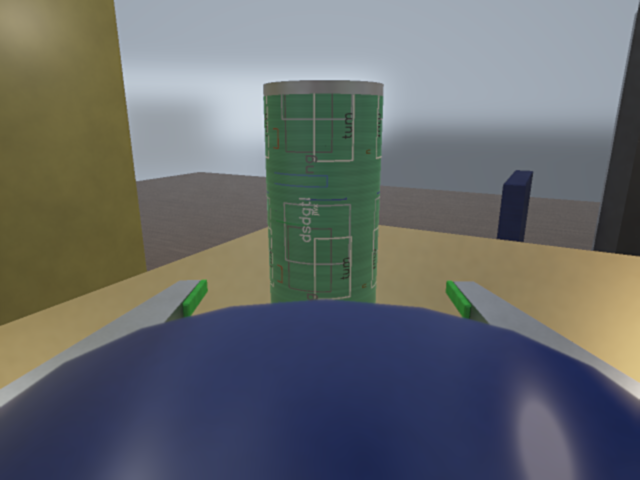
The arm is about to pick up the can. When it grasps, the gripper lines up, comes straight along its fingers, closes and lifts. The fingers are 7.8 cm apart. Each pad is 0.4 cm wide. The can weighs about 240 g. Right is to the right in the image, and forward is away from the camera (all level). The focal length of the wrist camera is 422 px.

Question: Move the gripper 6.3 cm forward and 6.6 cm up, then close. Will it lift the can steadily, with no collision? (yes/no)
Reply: yes

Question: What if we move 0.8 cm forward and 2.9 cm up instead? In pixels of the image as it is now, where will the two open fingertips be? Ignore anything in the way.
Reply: (207, 194) and (445, 195)

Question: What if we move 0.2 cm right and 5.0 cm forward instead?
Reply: (241, 242) and (418, 243)

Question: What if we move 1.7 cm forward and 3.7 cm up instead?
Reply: (212, 167) and (440, 167)

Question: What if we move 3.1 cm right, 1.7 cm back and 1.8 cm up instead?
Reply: (299, 246) and (581, 247)

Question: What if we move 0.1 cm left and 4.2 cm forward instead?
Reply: (231, 248) and (415, 248)

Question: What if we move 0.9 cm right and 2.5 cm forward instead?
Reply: (246, 260) and (449, 261)

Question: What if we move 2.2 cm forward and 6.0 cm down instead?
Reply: (232, 398) and (418, 400)
